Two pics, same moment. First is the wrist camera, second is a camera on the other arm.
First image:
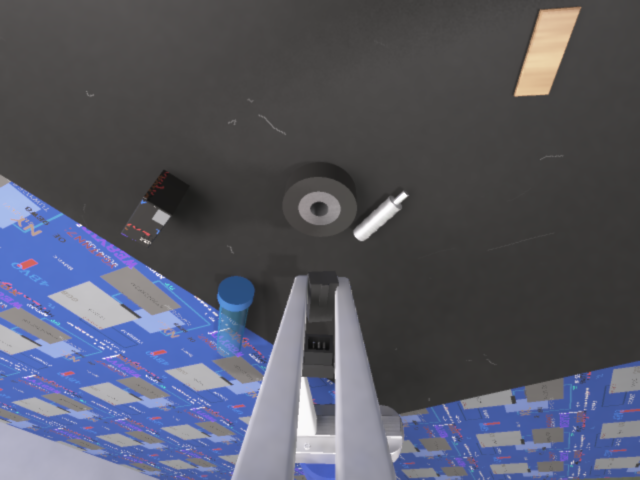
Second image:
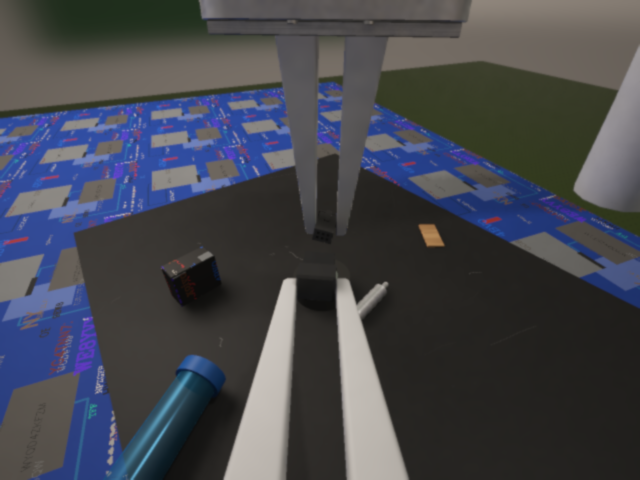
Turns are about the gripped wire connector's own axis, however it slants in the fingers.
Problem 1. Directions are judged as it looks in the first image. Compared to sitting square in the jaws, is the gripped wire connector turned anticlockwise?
yes
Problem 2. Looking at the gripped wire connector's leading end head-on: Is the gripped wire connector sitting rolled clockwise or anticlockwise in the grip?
clockwise
